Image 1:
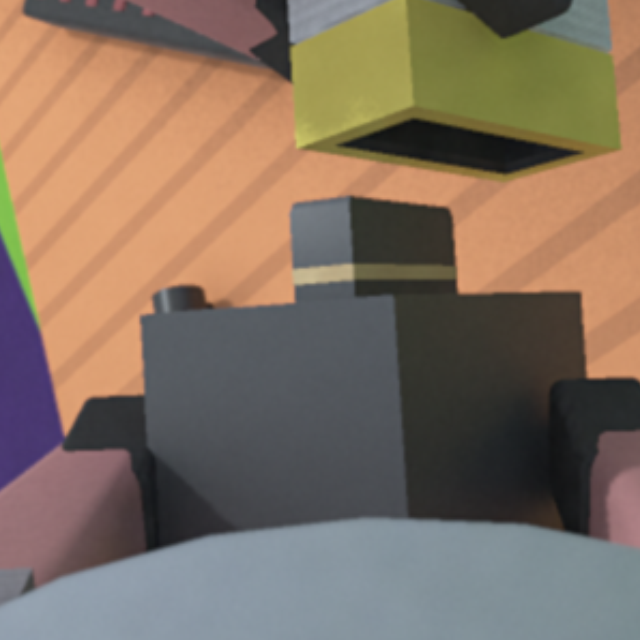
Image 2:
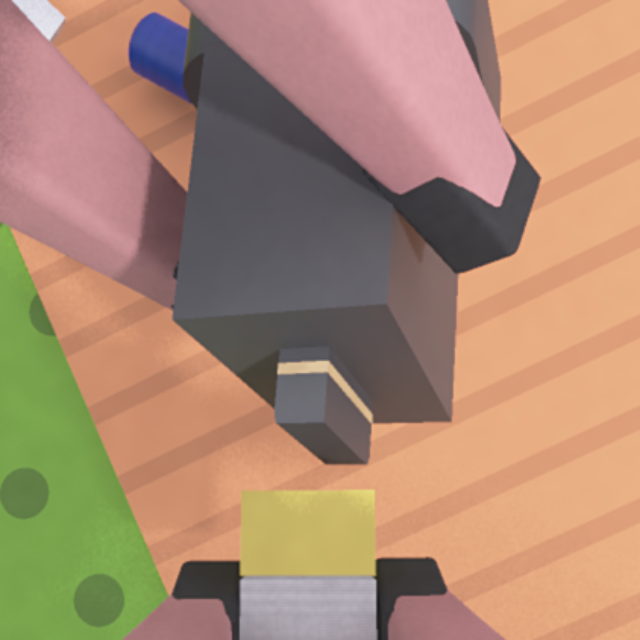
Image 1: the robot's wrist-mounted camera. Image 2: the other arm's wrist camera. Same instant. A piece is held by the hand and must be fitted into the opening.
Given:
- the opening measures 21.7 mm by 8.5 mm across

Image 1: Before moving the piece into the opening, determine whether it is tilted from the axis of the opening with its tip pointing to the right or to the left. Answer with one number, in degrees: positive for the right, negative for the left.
0

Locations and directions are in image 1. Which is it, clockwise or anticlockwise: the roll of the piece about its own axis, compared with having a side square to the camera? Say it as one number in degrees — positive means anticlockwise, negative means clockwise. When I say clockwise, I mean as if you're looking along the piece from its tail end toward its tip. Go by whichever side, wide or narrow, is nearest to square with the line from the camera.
29

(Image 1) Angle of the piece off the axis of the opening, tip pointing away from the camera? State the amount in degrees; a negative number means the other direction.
-6

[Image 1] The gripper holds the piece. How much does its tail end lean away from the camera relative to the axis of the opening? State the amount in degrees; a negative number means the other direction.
6

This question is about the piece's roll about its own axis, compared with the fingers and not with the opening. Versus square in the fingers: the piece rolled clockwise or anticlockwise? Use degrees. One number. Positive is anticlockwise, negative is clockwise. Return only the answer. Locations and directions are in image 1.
31

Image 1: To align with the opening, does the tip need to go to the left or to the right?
Right

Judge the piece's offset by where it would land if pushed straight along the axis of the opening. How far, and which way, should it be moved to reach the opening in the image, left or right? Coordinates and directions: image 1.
8.4 mm right

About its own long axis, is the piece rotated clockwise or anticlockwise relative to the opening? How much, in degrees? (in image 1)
17° clockwise

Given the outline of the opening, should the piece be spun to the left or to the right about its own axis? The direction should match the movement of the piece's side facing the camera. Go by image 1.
Left

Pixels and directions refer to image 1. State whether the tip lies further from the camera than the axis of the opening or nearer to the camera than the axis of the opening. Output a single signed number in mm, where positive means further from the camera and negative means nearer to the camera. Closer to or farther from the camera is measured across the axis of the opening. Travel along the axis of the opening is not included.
-5.9

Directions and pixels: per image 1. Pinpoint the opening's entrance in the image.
x=464, y=149

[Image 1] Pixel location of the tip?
x=375, y=205

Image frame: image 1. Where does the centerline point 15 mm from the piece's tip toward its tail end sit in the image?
x=386, y=374

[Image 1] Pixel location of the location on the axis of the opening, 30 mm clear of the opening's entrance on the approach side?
x=488, y=473

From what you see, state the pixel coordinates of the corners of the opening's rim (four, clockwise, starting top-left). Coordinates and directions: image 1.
x=347, y=144, x=413, y=121, x=573, y=153, x=506, y=172

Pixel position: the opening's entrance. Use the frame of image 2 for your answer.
x=311, y=505

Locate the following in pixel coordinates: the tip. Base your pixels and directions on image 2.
x=324, y=445

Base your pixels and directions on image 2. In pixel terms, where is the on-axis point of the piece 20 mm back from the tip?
x=336, y=289

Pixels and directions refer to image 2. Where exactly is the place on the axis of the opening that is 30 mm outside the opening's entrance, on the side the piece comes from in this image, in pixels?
x=310, y=284

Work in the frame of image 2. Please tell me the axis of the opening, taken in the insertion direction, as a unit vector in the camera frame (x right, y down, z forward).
[0.00, 0.99, -0.14]

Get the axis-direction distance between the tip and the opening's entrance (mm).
5.9

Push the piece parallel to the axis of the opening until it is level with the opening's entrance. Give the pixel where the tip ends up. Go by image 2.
x=325, y=495

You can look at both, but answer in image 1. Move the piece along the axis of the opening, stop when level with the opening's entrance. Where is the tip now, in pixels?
x=371, y=139

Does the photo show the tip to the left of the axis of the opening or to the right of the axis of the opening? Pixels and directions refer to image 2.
Right

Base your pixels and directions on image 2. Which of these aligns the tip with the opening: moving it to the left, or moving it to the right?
Left
